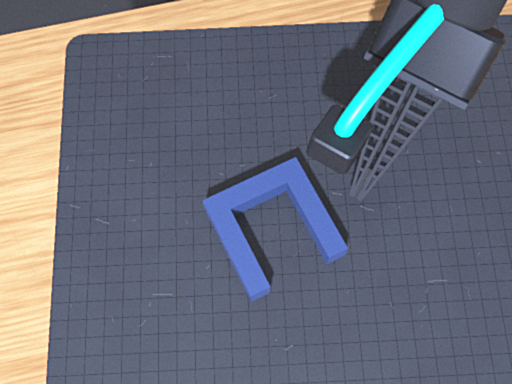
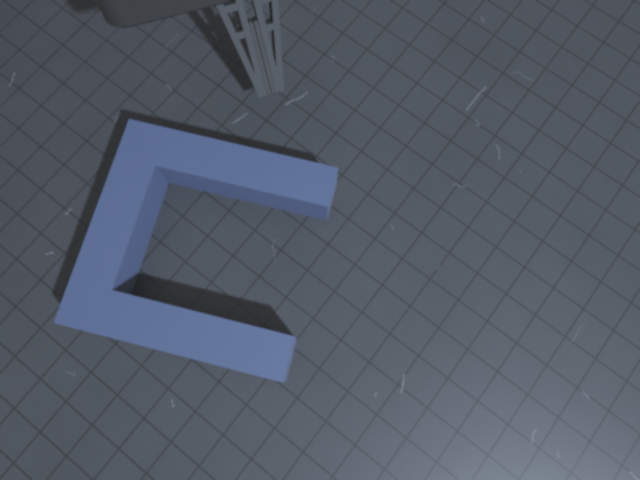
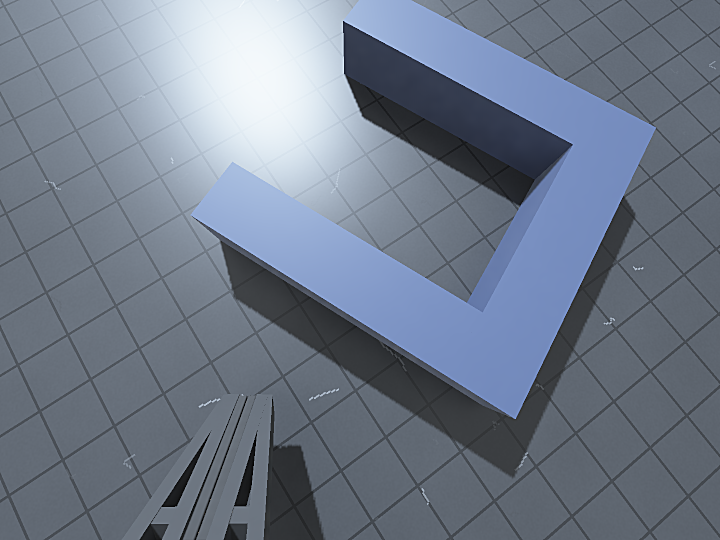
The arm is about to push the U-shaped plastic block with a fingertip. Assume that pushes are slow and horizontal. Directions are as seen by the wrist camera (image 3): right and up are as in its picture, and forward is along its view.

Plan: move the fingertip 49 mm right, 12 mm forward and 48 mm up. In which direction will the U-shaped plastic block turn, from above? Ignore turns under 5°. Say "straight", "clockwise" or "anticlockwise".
straight

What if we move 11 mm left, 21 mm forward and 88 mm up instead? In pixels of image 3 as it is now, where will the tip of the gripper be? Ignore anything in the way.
(234, 87)

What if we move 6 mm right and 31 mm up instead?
(274, 276)

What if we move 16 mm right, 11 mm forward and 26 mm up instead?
(320, 294)

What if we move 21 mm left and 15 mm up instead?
(164, 343)
